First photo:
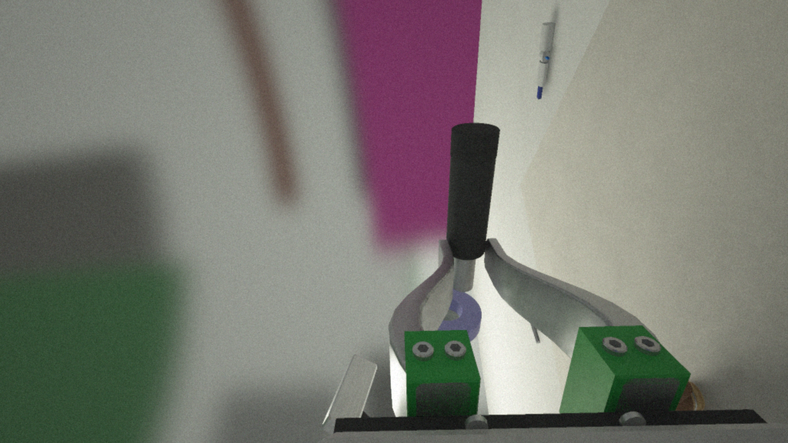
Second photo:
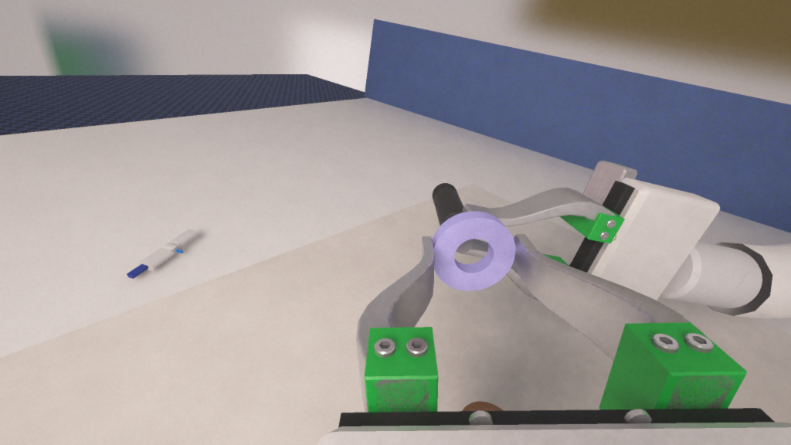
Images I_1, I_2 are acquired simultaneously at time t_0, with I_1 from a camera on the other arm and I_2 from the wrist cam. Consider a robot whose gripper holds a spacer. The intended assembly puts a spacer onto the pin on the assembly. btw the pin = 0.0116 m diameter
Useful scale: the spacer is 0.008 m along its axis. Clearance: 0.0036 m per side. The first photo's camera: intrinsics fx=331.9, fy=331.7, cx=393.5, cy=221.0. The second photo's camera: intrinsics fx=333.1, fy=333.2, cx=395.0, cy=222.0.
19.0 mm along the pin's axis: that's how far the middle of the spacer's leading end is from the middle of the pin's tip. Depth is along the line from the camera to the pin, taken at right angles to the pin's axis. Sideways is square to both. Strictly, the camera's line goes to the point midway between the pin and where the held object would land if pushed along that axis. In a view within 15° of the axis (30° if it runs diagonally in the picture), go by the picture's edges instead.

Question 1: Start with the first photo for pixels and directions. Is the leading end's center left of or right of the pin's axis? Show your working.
Leading end at (445, 308), pin at (461, 284)
Gap along the axis ≈ 19.0 mm
Pushed straight on, it lands at (447, 282)
Its miss has a component of 14.8 px left
Scale that way ≈ 1.9 px/mm
Offset = 14.8 / 1.9 = 7.8 mm
=> Left

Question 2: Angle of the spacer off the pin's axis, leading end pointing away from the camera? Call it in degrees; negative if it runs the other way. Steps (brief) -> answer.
Leading end at (445, 308)
10 mm back along its center line: (444, 322)
If it were straight, that would be at (445, 321)
The difference has a component of 0.6 px closer to the camera
At about 1.28 px/mm, that's 0.6 / 1.28 = 0.5 mm
Its back end leans asin(0.5 / 10) = 3° that way, so its leading end points farther from the camera
=> 3
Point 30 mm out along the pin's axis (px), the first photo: (458, 325)
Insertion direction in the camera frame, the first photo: [-0.03, -0.87, -0.49]
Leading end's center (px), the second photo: (469, 247)
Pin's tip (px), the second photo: (462, 244)
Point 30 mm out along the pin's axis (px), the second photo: (472, 273)
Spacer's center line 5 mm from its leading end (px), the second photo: (472, 252)
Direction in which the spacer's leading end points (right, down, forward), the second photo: [-0.03, -0.40, 0.91]
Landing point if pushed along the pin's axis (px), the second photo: (463, 231)
